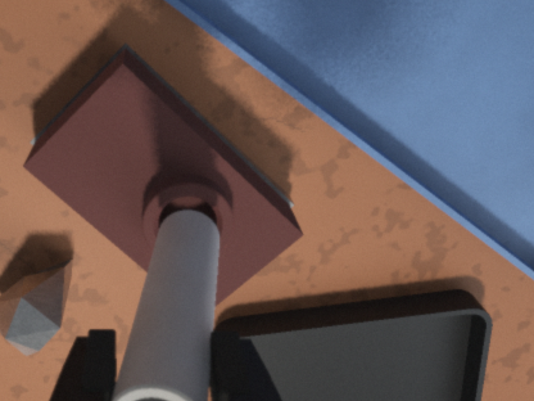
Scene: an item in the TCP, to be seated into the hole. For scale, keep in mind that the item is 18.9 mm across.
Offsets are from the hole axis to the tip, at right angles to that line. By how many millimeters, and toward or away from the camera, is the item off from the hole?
1.6 mm toward the camera.
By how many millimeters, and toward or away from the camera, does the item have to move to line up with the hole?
1.6 mm away from the camera.
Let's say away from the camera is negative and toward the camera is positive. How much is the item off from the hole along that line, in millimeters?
+1.6 mm
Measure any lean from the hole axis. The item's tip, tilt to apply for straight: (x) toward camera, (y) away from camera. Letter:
x
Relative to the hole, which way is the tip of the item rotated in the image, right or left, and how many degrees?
Right, 7 degrees
